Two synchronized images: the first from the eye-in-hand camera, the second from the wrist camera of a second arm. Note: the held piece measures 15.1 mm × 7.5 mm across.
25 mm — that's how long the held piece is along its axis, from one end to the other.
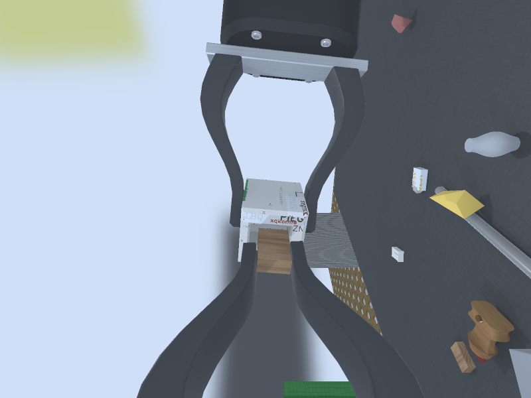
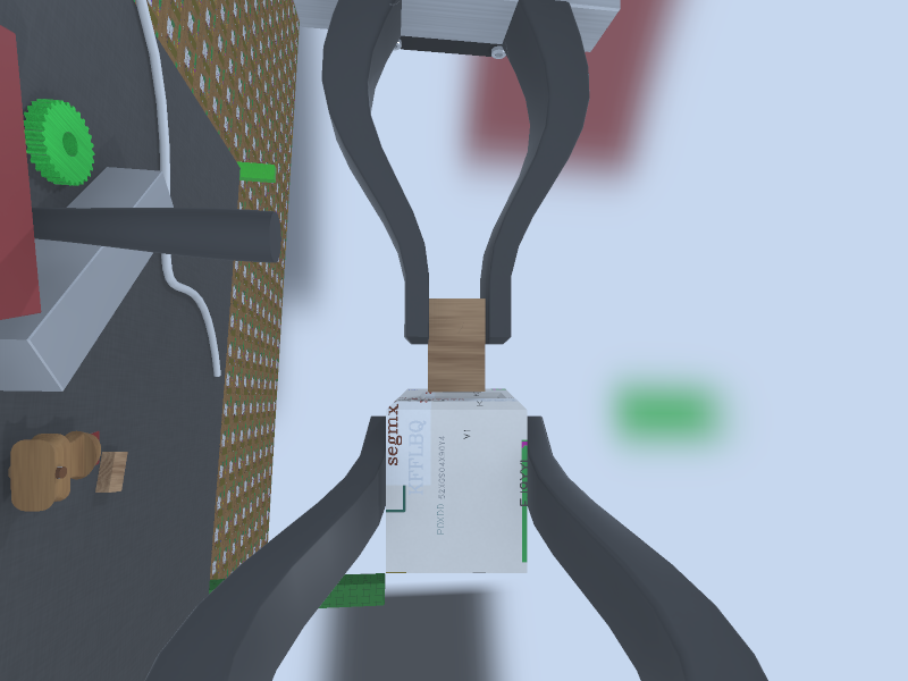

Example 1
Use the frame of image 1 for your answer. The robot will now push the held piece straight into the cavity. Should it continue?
Yes. It's lined up and straight, so push it straight in.

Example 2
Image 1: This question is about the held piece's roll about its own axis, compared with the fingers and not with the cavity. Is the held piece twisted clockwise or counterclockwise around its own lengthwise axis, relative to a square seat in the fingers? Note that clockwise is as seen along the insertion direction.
Clockwise

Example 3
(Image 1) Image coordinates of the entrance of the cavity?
(269, 236)

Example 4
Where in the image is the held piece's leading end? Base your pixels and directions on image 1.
(272, 235)

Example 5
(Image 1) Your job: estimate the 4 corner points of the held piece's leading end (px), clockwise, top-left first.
(258, 227), (288, 230), (286, 242), (257, 240)

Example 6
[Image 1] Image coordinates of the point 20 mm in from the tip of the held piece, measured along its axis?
(273, 259)

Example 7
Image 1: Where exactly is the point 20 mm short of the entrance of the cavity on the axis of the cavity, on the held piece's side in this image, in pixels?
(269, 261)

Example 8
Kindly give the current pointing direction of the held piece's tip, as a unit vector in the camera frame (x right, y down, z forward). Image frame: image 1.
[0.00, -0.43, 0.90]

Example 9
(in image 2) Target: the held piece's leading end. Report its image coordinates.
(456, 390)

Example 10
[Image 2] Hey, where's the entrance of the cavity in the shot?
(462, 395)

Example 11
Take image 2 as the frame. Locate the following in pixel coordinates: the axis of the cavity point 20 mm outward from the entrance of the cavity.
(462, 322)

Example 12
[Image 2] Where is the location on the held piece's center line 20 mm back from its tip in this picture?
(456, 316)

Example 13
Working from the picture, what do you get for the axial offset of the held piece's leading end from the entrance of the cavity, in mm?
1.5 mm

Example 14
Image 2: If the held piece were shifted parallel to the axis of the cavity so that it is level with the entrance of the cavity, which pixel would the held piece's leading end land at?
(456, 396)

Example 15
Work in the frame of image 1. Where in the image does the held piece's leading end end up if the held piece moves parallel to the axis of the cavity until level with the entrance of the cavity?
(272, 233)

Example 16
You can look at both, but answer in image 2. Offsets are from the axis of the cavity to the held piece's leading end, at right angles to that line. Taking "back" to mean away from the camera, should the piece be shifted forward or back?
back

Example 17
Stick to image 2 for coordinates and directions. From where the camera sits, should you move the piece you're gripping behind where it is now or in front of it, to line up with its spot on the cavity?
Behind
